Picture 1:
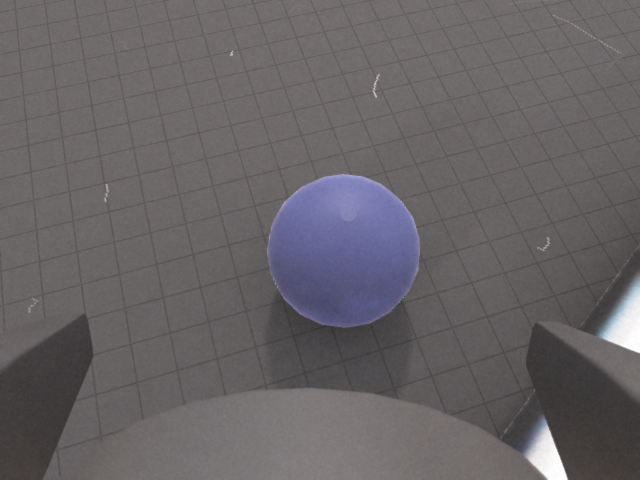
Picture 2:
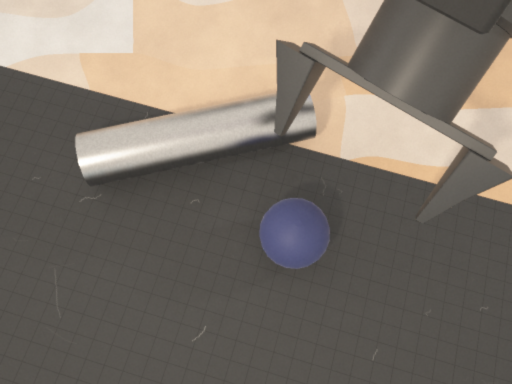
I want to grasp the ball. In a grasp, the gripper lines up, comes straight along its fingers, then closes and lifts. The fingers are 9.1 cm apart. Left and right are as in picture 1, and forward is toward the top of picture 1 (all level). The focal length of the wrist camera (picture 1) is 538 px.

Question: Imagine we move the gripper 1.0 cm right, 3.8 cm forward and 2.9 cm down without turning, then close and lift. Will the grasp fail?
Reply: No

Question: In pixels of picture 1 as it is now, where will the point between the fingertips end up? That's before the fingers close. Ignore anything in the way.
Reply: (345, 236)

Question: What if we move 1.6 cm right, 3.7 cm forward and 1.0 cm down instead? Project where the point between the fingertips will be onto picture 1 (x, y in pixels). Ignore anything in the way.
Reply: (372, 208)
